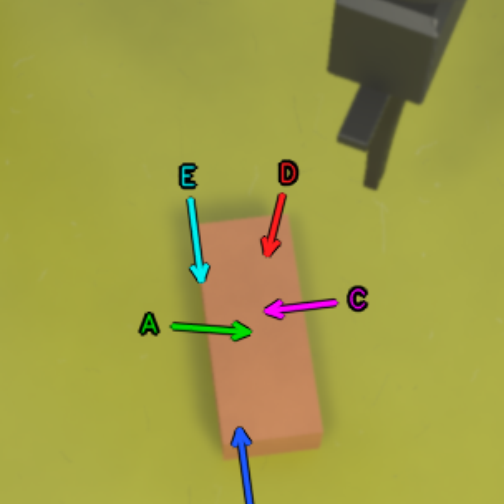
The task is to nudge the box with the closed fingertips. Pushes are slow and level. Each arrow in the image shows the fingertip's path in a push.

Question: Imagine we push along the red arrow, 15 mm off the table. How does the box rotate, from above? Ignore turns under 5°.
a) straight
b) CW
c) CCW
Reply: a
